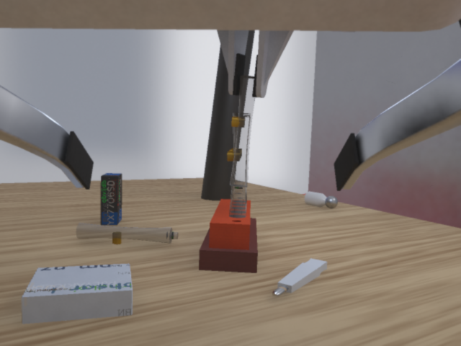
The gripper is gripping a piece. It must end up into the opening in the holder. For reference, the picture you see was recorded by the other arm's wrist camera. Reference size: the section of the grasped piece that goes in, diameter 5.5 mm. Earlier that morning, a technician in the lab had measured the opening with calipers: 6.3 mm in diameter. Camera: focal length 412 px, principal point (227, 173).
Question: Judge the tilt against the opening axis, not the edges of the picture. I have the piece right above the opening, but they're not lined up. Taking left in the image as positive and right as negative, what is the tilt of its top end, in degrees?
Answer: -3°
